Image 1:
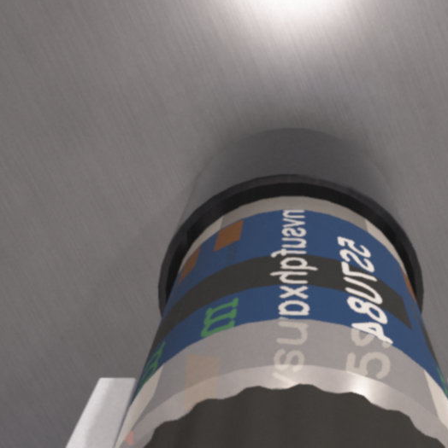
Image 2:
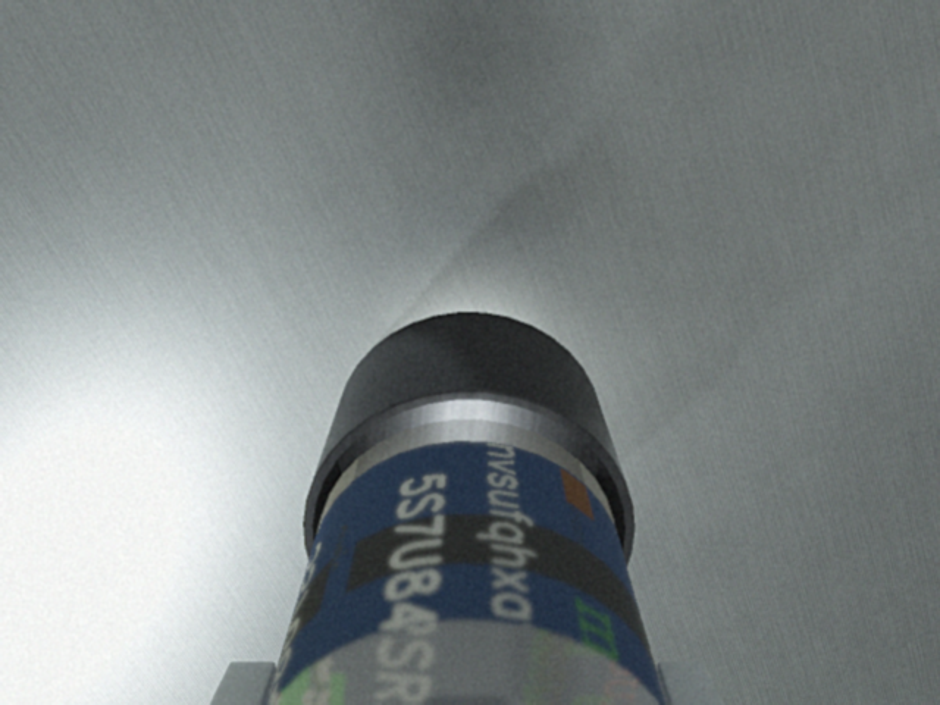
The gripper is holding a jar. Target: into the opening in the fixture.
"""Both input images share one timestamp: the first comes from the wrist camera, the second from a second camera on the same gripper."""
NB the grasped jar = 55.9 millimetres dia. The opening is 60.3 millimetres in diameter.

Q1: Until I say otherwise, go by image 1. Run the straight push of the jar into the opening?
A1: Yes. It's lined up and straight, so slide it straight in.
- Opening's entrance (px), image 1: (290, 300)
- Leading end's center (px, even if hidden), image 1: (292, 302)
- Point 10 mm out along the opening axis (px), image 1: (290, 323)
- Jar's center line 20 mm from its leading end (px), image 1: (291, 354)
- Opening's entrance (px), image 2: (468, 539)
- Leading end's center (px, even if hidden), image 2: (467, 542)
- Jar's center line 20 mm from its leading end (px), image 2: (466, 617)
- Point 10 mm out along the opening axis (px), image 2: (468, 573)
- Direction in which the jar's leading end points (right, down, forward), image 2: [0.00, -0.39, 0.92]
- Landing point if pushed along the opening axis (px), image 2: (467, 539)
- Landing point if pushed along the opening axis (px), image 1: (292, 300)
